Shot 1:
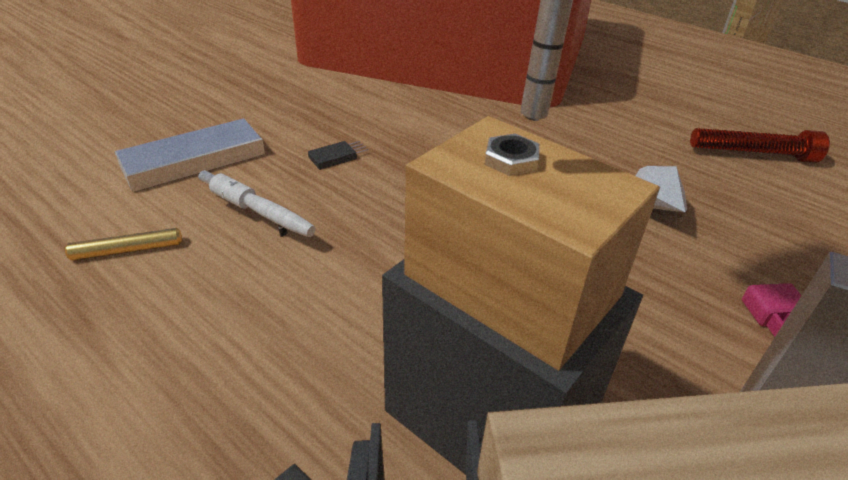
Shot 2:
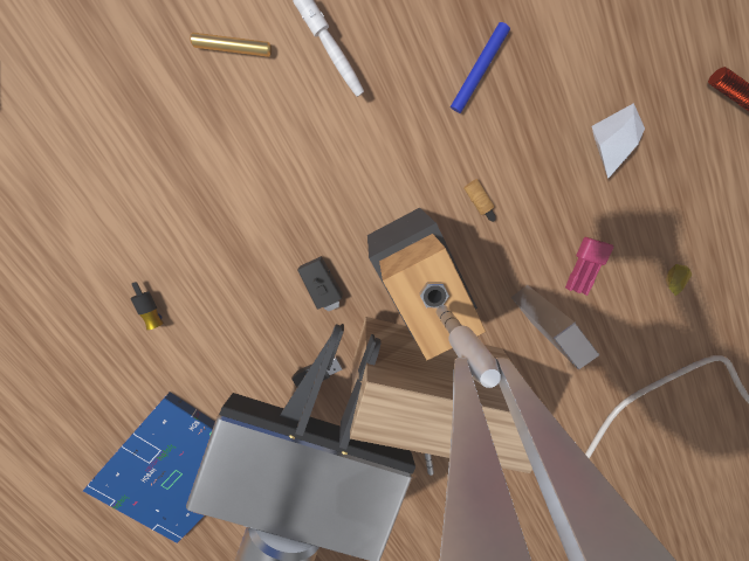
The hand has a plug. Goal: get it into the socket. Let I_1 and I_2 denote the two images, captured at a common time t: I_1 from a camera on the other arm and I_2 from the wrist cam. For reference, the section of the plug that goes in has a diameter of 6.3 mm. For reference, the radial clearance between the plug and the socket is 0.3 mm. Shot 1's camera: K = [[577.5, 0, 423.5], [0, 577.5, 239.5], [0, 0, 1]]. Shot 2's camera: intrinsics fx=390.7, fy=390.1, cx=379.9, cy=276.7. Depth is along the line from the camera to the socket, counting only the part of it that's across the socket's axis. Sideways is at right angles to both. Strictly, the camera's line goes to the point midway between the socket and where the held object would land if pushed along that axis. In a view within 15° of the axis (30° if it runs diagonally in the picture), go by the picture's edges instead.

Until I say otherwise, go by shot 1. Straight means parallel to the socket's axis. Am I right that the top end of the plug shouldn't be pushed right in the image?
Yes
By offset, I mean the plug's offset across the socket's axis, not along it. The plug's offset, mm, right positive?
3 mm
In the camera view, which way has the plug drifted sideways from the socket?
To the right
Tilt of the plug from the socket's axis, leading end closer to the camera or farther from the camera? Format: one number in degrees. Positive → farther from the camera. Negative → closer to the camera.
-3
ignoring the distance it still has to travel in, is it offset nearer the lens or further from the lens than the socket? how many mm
nearer the lens, 2 mm
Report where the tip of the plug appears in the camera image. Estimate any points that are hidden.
[533, 116]
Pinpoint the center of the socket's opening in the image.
[513, 147]
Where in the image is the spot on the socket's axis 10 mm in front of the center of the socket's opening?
[519, 109]
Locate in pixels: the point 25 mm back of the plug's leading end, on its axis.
[556, 2]
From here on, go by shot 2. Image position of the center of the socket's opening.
[434, 296]
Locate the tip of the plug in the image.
[442, 310]
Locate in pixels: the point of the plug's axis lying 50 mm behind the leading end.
[478, 361]
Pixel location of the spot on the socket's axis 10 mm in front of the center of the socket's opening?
[438, 303]
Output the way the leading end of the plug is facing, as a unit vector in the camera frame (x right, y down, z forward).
[-0.10, -0.27, 0.96]
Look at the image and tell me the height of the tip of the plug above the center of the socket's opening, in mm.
10 mm
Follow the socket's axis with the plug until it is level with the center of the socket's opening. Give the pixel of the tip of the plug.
[438, 303]
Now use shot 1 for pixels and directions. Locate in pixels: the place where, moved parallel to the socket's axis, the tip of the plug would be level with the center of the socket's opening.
[527, 153]
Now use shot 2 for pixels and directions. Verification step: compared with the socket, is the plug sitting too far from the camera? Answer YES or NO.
YES
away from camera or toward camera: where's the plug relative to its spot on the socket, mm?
away from camera, 4 mm
